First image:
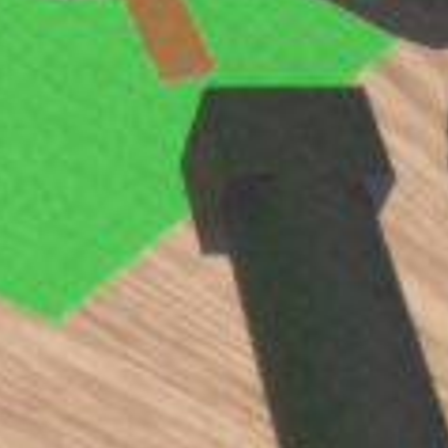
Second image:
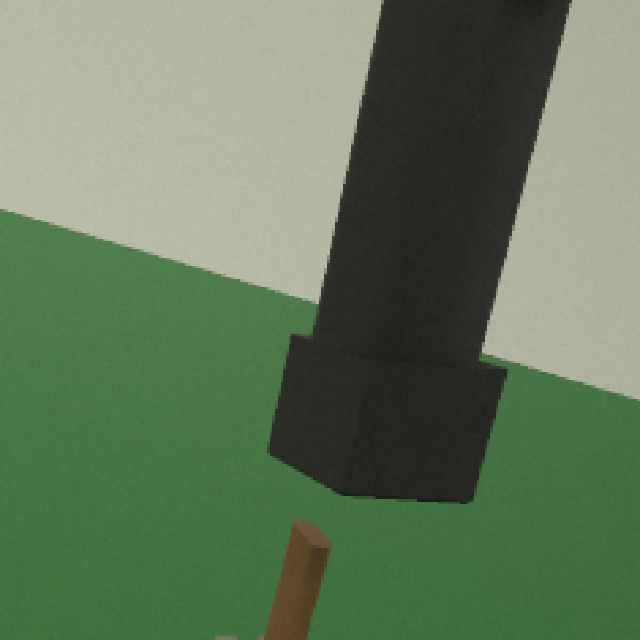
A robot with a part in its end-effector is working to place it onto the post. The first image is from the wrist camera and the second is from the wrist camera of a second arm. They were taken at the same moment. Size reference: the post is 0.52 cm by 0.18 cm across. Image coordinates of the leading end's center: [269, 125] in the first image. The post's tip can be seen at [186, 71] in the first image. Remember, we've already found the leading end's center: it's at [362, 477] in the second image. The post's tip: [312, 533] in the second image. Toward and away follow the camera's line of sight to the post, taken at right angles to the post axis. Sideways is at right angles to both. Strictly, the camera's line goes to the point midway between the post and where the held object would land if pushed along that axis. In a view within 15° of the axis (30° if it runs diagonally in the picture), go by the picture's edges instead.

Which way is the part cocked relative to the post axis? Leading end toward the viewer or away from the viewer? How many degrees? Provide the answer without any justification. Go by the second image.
11 degrees toward
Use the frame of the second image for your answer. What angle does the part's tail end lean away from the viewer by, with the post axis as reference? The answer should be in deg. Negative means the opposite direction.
11
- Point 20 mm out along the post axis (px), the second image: [370, 308]
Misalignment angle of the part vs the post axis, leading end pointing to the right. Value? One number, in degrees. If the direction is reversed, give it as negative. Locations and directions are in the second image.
2
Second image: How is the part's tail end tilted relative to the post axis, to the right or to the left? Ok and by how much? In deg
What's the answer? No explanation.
2 degrees left
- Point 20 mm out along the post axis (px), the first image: [273, 254]
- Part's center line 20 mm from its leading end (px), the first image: [324, 313]
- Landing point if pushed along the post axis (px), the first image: [236, 60]
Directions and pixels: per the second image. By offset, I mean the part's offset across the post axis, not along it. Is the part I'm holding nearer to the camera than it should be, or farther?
It's nearer than it should be.
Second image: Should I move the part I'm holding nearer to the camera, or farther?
I should move it farther.
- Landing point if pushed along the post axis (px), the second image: [340, 559]
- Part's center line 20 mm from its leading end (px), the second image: [423, 219]
